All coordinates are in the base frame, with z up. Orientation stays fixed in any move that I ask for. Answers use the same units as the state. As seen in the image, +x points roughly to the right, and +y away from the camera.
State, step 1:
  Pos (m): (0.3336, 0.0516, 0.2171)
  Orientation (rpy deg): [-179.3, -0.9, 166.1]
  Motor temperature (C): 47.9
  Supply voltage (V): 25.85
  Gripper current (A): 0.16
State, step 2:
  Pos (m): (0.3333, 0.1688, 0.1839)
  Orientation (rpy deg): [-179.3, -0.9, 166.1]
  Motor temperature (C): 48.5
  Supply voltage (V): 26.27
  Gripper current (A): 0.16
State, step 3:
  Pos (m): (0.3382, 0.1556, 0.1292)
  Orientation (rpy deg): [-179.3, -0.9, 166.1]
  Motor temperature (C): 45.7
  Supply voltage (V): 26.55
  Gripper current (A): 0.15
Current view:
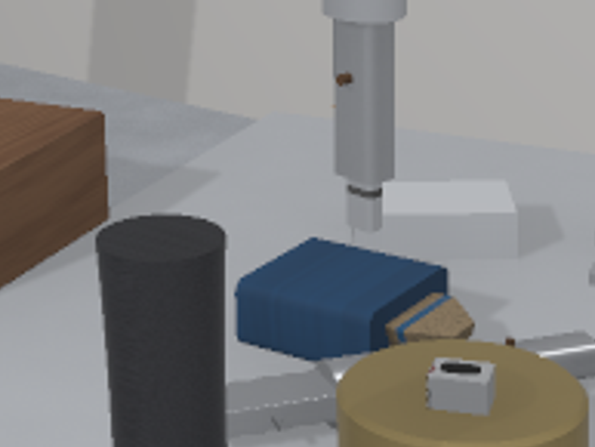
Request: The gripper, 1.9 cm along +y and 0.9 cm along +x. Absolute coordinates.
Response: (0.3472, 0.1746, 0.1292)

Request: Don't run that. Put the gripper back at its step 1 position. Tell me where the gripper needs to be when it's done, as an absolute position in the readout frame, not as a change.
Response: (0.3336, 0.0516, 0.2171)
